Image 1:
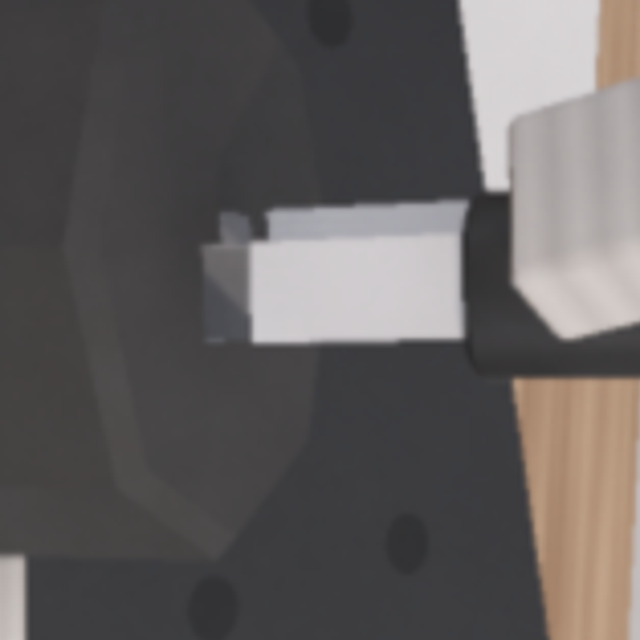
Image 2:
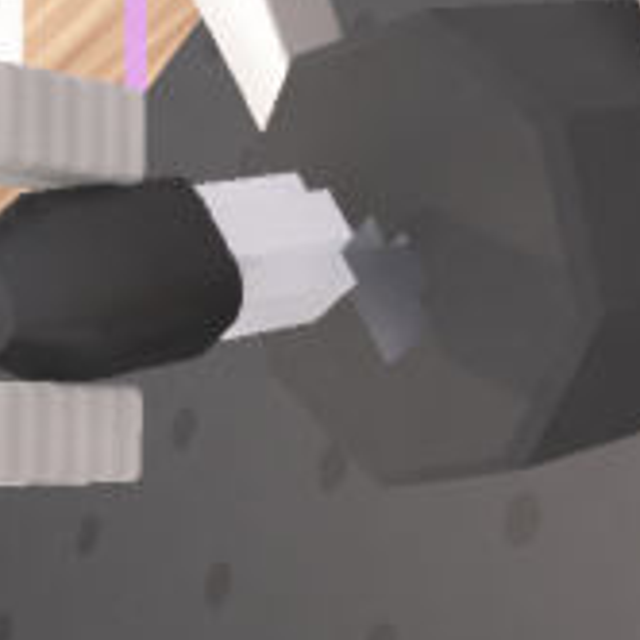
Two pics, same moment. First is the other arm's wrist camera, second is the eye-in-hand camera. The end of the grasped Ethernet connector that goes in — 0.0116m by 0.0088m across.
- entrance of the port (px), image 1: [237, 293]
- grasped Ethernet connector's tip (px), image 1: [280, 292]
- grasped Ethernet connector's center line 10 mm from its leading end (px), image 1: [419, 288]
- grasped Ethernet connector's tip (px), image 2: [307, 246]
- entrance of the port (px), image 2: [380, 291]
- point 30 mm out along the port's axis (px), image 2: [131, 340]
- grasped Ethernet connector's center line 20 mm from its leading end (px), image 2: [139, 274]
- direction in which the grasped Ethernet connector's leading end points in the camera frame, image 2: [0.68, -0.18, 0.71]
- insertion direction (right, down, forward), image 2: [0.68, -0.18, 0.71]
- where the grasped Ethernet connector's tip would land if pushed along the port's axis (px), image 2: [350, 239]
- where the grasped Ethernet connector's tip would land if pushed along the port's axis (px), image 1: [205, 295]

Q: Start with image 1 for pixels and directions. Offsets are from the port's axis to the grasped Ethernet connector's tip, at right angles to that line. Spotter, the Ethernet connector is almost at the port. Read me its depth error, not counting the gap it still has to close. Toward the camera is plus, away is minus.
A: +5.7 mm

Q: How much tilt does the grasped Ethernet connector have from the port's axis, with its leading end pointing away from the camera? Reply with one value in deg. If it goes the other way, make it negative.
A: 0.1

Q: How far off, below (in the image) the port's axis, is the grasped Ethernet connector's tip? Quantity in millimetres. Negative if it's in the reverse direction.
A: 0.1

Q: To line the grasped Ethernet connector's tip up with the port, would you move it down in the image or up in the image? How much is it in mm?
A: 0.1 mm up
